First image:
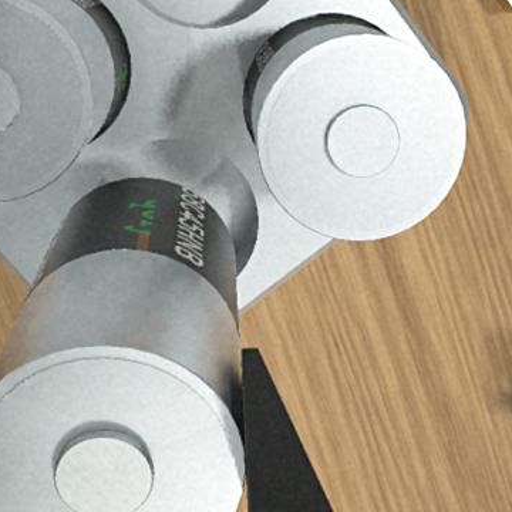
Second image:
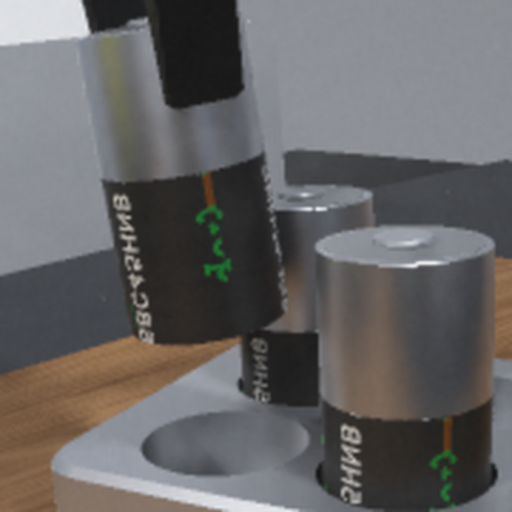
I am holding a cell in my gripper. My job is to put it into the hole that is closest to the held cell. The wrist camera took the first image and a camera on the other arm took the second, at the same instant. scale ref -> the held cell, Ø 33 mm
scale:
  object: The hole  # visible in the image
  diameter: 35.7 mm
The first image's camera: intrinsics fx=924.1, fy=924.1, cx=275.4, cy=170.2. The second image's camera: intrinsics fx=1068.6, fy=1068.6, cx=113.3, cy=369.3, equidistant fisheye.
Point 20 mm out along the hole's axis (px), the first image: (167, 251)
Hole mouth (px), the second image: (224, 441)
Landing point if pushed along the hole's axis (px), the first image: (154, 224)
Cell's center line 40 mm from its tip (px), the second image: (176, 127)
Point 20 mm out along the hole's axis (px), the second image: (218, 351)
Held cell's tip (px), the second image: (209, 317)
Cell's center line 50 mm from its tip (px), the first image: (114, 419)

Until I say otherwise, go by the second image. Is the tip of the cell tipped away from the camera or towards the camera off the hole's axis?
Away

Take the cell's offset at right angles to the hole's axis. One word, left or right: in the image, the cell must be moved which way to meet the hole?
right

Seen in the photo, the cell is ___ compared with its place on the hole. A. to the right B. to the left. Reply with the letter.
B
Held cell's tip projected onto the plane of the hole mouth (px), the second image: (217, 435)
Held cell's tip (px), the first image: (143, 263)
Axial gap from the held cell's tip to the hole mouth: 26.4 mm

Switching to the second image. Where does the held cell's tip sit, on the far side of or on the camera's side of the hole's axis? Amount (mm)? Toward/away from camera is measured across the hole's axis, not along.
Far side, 3.5 mm

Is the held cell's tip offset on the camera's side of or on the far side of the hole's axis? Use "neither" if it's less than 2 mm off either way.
Far side
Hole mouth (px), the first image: (172, 223)
